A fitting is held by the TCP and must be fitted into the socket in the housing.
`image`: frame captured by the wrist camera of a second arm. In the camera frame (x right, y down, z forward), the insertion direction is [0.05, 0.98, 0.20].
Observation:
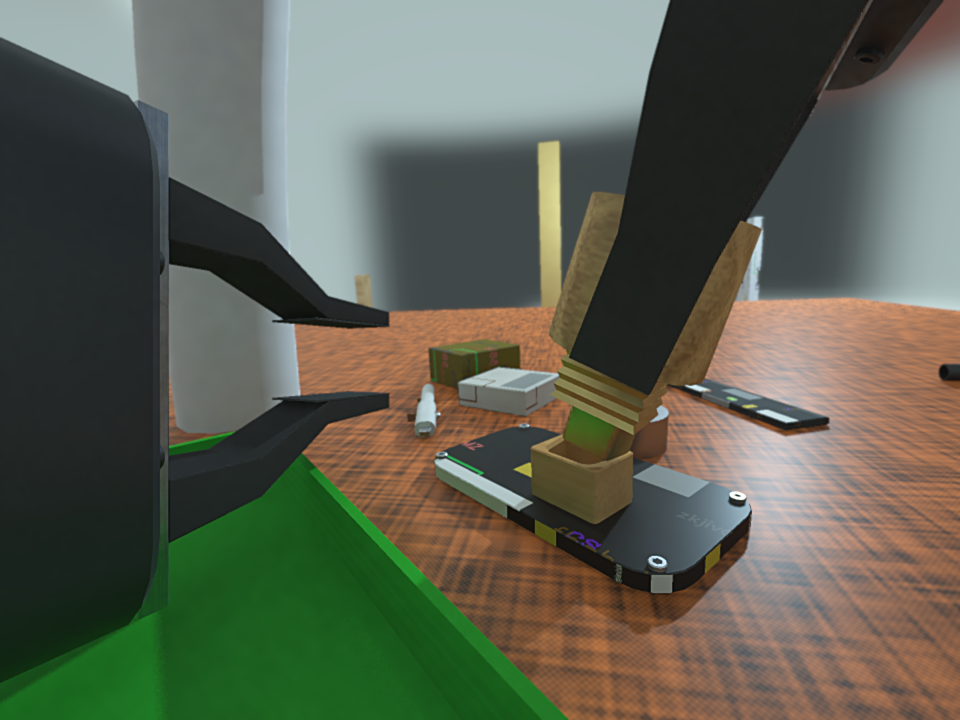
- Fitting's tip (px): (591, 443)
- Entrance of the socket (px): (580, 449)
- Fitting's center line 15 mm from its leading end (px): (609, 394)
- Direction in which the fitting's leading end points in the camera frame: [-0.22, 0.92, 0.32]
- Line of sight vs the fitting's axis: 65°
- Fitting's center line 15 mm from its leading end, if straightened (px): (591, 390)
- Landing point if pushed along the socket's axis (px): (591, 460)
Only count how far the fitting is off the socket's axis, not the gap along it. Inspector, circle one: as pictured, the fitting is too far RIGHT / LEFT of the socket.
Right
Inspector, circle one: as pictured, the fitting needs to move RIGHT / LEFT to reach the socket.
Left
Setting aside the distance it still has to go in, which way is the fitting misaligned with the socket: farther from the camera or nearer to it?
Nearer
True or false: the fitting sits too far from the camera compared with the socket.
False
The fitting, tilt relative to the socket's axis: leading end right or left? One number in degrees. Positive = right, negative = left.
-17
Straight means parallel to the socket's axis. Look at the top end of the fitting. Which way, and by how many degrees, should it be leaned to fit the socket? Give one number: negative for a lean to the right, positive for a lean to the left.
+17°
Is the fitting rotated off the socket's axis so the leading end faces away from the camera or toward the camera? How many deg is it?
Away, 4°
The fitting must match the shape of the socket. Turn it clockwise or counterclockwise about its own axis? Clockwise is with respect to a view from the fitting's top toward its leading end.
Clockwise
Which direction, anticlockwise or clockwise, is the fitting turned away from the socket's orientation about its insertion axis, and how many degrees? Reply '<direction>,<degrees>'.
anticlockwise,13
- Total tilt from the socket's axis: 17°
